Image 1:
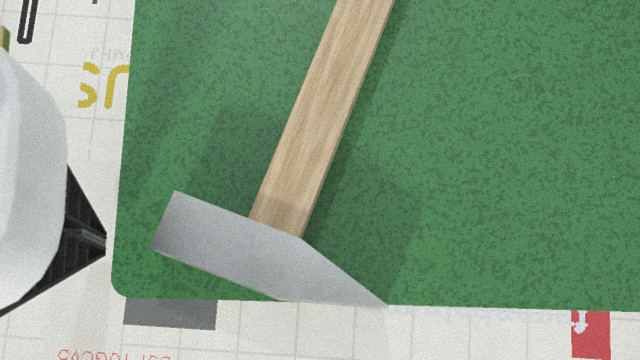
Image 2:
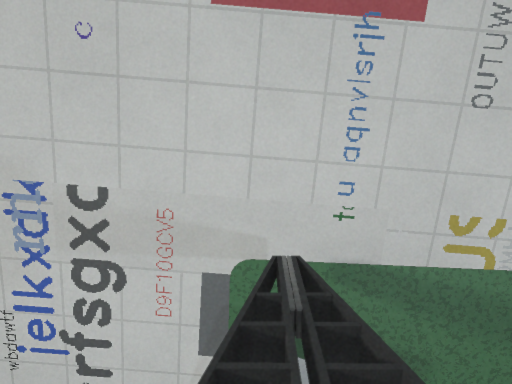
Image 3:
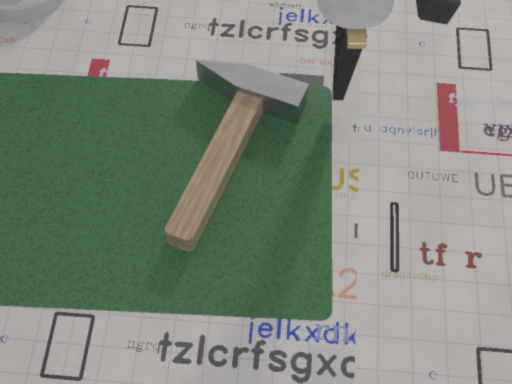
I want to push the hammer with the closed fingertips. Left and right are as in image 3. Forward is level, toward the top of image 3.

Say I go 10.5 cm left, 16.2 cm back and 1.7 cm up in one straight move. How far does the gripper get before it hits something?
All the way
